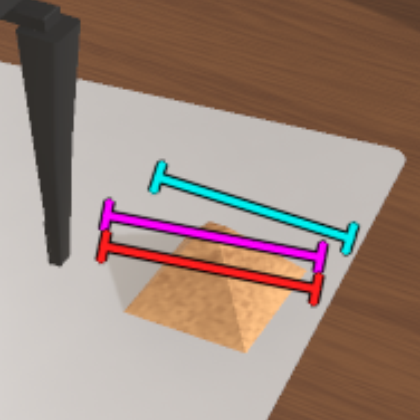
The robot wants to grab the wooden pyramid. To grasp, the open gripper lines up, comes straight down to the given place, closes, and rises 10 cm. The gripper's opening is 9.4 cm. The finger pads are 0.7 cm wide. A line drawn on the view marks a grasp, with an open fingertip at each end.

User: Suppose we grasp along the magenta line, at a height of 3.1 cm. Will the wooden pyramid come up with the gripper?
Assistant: No.
